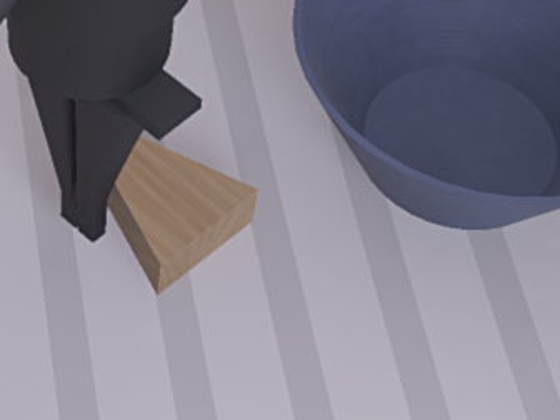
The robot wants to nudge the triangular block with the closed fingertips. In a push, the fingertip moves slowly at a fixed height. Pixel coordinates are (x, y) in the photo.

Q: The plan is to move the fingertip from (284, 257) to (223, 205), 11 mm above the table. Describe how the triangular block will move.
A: It slides, and turns counterclockwise by about 15° (seen from above).
